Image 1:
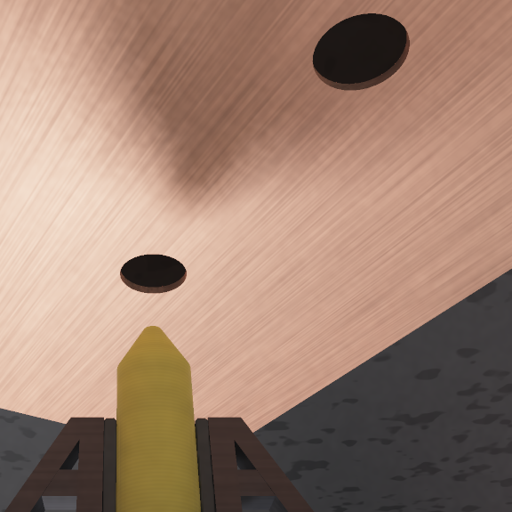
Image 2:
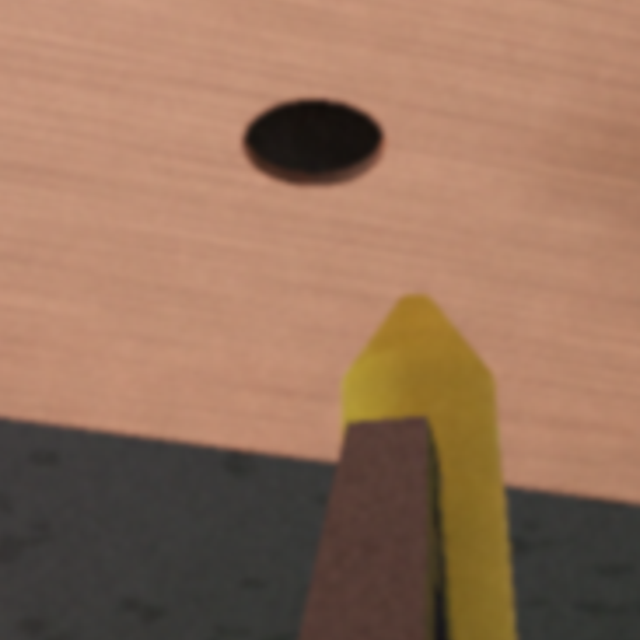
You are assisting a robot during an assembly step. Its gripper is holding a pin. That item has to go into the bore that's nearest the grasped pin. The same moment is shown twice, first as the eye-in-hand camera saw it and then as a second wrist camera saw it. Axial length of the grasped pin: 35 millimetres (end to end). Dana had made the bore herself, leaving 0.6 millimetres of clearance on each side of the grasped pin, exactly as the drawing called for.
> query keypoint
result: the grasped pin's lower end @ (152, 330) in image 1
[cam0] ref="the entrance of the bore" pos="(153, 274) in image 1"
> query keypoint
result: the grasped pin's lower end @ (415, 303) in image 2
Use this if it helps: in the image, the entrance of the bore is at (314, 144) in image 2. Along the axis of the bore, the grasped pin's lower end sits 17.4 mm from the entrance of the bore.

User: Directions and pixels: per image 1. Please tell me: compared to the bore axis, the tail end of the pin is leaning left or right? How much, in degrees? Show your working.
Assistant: Leading end at (152, 330)
20 mm back along its center line: (156, 451)
If it were straight, that would be at (152, 450)
The difference has a component of 3.5 px right
At about 6.82 px/mm, that's 3.5 / 6.82 = 0.5 mm
Its tail end leans asin(0.5 / 20) = 1° that way, so its leading end points left
So: Right, 1°
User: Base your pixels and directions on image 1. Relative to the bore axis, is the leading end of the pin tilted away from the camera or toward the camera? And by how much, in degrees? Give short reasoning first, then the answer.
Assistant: Leading end at (152, 330)
20 mm back along its center line: (156, 451)
If it were straight, that would be at (152, 450)
The difference has a component of 0.8 px away from the camera
At about 2.78 px/mm, that's 0.8 / 2.78 = 0.3 mm
Its tail end leans asin(0.3 / 20) = 1° that way, so its leading end points toward the camera
So: Toward, 1°
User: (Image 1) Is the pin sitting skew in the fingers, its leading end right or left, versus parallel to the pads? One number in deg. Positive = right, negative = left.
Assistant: 0
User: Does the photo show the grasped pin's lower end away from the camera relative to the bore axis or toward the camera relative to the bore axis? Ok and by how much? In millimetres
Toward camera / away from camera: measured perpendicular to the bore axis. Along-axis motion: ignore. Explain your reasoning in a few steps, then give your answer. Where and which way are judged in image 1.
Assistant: Image 1: leading end at (152, 330), bore at (153, 274)
Image 2: leading end at (415, 303), bore at (314, 144)
Let g be the gap along the axis, d the offset away from image 1's camera, and s the offset to the right in image 1
s ≈ -0.2 mm
In image 1 it looks 9.2 mm out along the axis: 0.81 g + 0.58 d = 9.2
In image 2 it looks 8.2 mm across the axis (right is positive): -0.97 d + 0.22 s = 8.2
Solving: g = 17.4 mm, d = -8.5 mm
So: Toward, 8.5 mm
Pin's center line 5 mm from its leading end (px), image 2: (417, 360)
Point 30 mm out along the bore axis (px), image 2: (311, 465)
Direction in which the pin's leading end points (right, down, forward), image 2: [0.00, -0.72, 0.69]
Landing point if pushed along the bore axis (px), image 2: (406, 130)
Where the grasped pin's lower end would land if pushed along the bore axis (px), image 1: (152, 247)
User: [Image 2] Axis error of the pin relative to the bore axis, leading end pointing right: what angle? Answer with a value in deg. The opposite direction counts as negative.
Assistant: +1
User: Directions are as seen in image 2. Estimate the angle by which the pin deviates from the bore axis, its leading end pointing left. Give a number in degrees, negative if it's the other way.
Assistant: -1
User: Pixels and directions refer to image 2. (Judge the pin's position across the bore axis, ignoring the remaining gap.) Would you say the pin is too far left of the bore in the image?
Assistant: No
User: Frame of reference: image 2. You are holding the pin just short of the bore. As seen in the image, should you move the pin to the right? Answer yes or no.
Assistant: No
